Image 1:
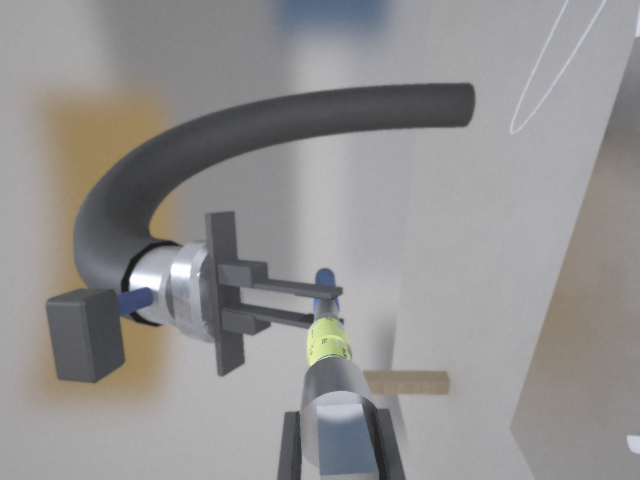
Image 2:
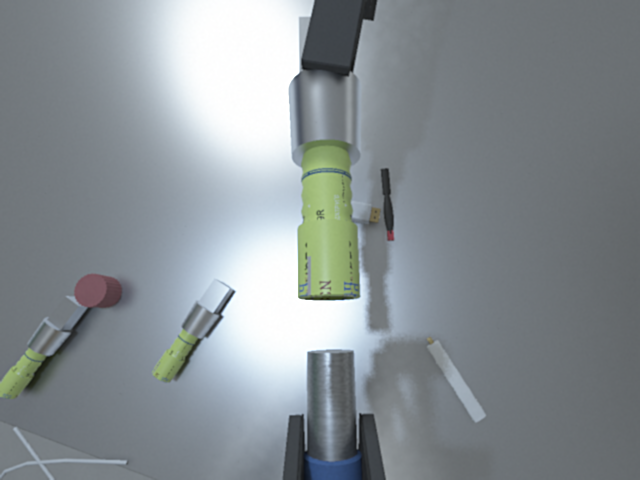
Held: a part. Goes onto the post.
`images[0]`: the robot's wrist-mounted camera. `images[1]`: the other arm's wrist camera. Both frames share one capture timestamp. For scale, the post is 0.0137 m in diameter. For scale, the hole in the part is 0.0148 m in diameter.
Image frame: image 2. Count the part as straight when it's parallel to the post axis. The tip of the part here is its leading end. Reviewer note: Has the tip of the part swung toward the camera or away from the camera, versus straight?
The tip has swung 2° toward the camera.
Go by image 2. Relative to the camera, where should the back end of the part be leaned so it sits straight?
Toward the camera
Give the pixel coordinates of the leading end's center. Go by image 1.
(327, 336)
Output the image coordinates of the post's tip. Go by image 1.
(327, 325)
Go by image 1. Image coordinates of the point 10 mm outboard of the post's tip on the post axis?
(327, 332)
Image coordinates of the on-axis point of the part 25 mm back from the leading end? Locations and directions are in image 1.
(330, 359)
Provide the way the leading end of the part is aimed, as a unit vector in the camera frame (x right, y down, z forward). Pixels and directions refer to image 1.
[-0.03, -0.13, 0.99]
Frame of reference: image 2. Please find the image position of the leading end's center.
(328, 298)
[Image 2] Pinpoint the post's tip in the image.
(330, 350)
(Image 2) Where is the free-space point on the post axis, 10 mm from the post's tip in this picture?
(329, 315)
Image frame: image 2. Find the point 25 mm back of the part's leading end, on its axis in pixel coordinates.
(327, 218)
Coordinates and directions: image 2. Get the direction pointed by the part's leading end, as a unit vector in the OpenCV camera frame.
[0.01, 0.97, -0.26]
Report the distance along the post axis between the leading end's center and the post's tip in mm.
15 mm
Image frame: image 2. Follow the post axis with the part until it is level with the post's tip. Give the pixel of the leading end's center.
(330, 351)
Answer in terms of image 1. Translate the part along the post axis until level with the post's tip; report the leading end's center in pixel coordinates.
(326, 324)
